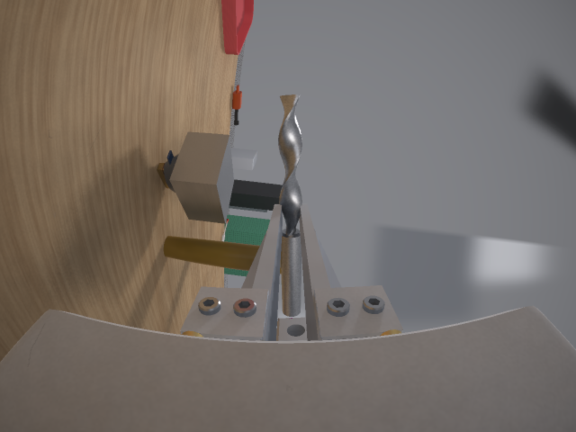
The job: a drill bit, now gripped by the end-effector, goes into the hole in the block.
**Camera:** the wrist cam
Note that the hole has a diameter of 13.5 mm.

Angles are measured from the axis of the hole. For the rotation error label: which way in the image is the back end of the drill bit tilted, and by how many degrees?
Right, 2°
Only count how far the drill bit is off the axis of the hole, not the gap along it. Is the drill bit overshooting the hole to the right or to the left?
left
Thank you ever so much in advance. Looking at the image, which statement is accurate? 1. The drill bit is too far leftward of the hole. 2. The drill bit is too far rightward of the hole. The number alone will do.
1
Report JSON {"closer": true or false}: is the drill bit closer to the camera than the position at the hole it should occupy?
{"closer": true}
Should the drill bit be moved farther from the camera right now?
Yes
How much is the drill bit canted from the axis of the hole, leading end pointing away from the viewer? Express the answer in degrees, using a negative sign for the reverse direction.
2
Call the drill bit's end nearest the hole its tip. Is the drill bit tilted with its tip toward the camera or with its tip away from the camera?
It's tilted 2° with its tip away from the camera.
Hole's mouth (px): x=295, y=330
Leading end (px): x=291, y=312
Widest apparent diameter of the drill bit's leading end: 15 px
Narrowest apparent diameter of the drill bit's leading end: 10 px
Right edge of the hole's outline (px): x=305, y=329
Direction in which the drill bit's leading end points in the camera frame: [0.01, 0.94, 0.35]
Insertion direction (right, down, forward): [0.04, 0.95, 0.32]
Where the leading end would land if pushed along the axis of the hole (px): x=292, y=332
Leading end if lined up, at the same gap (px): x=295, y=310
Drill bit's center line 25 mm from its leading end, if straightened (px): x=290, y=282
